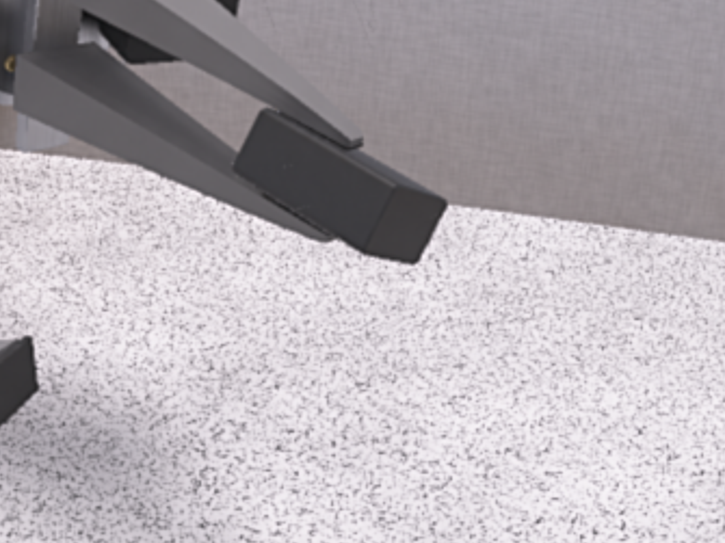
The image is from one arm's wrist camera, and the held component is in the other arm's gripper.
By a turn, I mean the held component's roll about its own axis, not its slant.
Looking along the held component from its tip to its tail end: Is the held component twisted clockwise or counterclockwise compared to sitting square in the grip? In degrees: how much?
25 deg clockwise
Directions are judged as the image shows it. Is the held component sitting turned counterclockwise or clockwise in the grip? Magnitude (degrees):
25 deg clockwise
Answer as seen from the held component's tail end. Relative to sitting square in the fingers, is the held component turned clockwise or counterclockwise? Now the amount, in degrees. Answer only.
25 deg counterclockwise
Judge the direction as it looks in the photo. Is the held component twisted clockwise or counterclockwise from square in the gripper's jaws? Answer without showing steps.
clockwise
